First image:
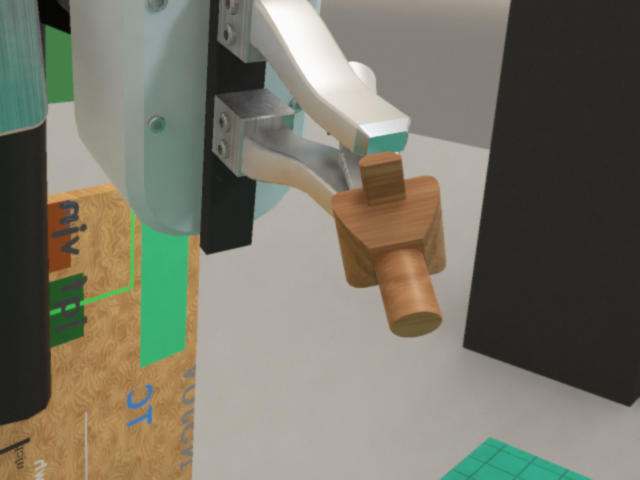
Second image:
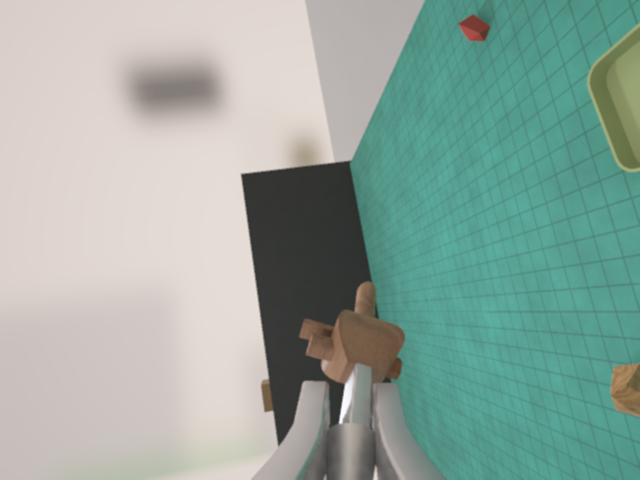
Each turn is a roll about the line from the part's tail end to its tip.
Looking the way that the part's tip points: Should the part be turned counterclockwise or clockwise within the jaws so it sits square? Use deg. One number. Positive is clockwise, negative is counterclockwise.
-16
